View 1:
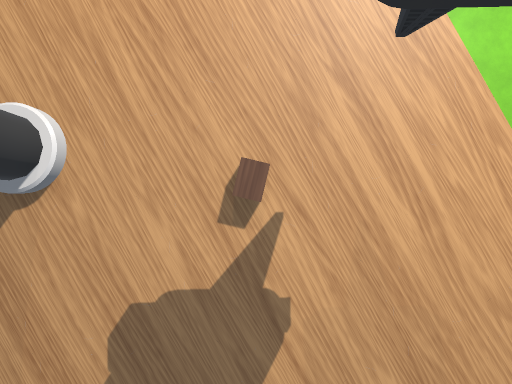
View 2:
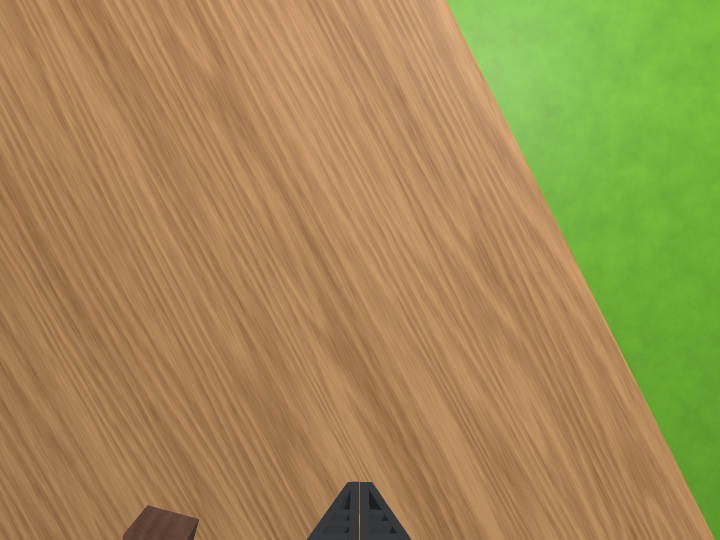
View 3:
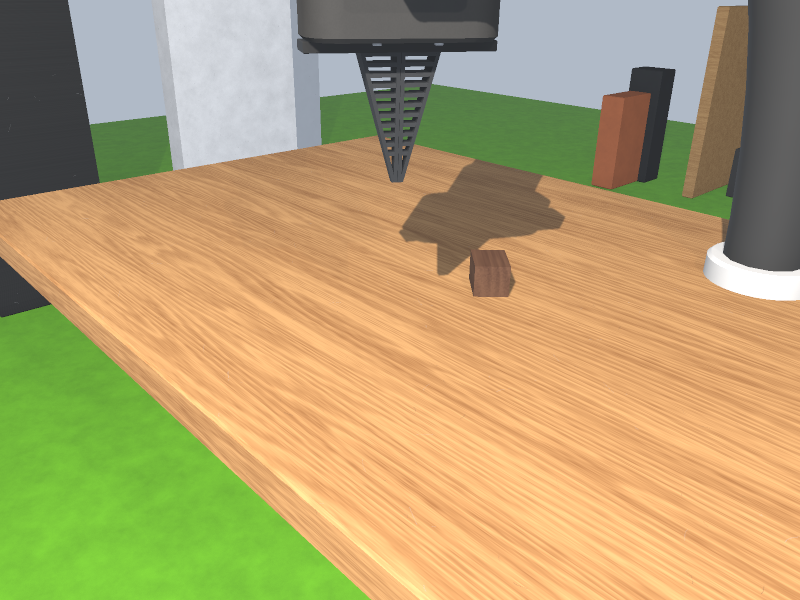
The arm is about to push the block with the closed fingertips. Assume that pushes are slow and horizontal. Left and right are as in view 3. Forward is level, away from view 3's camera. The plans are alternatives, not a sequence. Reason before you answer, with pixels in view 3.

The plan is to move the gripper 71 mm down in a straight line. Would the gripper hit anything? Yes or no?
Path of the gripper's tip: (396, 181) to (395, 288)
Height above the table: 121 mm to 50 mm
Nothing is in the way.
Answer: No

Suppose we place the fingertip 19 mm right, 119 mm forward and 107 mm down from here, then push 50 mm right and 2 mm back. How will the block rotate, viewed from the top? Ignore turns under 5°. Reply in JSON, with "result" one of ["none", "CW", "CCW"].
Center of mass: (489, 272)
Path: (418, 270) to (478, 272)
The line of the push goes through the center of mass.
That leaves almost no lever to turn it.
Answer: {"result": "none"}

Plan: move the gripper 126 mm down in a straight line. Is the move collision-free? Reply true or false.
Path of the gripper's tip: (396, 181) to (394, 362)
Height above the table: 121 mm to -6 mm
After 122 mm, a finger hits the table at (390, 358).
Answer: false
